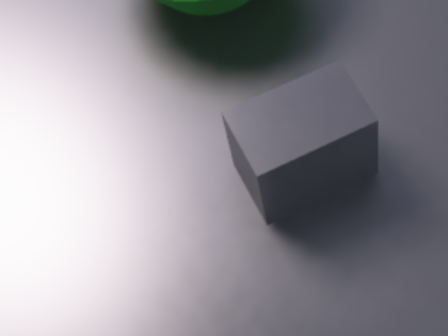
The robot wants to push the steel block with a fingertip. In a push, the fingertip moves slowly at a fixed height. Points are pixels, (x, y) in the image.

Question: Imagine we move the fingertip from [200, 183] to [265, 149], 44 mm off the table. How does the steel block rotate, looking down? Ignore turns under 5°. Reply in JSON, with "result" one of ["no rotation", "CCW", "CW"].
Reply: {"result": "no rotation"}
